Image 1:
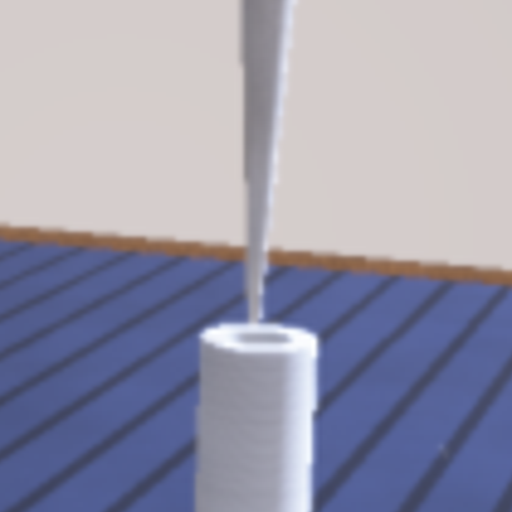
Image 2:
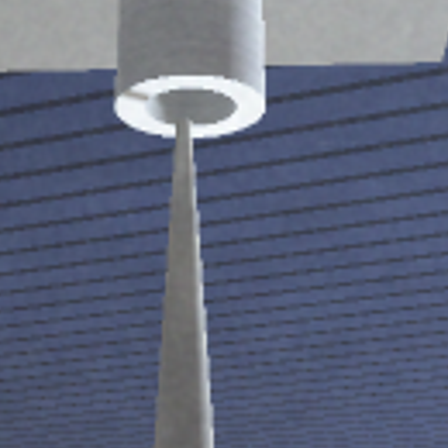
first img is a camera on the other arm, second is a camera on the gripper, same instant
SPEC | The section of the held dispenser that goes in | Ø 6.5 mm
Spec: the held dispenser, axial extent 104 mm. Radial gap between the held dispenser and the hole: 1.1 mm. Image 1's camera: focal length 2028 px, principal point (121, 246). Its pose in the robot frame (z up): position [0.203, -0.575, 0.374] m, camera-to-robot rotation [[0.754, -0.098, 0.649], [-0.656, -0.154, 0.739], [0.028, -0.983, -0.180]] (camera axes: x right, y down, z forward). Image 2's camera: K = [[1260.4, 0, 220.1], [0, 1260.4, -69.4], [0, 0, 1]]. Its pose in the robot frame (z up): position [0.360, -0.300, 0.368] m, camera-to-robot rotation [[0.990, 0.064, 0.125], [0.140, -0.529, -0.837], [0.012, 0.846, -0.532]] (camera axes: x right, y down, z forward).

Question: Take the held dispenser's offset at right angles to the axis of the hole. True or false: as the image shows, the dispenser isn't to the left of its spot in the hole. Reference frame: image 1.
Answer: False
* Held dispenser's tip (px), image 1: (253, 325)
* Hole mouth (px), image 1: (258, 337)
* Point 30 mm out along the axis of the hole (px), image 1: (268, 92)
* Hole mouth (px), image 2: (190, 107)
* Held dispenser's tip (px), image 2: (183, 121)
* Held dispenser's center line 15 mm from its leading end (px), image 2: (183, 283)
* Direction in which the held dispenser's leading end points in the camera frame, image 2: [-0.02, -0.85, 0.53]
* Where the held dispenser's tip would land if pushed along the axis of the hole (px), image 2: (183, 106)
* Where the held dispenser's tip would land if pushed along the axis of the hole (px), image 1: (252, 337)

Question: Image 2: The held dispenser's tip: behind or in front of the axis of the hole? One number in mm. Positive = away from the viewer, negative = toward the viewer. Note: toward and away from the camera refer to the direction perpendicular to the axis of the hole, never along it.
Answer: -0.4
